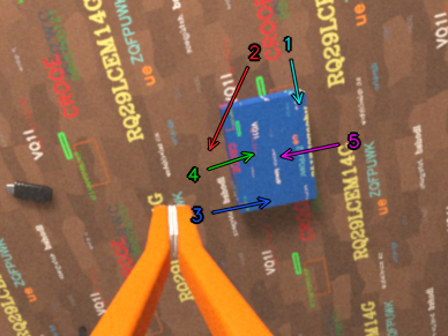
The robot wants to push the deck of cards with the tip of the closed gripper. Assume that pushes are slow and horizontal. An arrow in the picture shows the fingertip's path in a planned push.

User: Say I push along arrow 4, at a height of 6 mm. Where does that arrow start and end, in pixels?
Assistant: From (208, 169) to (252, 154)

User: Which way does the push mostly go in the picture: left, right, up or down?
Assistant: right

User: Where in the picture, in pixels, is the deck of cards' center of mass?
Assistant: (267, 151)

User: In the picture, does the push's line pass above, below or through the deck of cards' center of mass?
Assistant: Through it

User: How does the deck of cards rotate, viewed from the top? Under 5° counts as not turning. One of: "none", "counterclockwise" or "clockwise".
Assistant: none
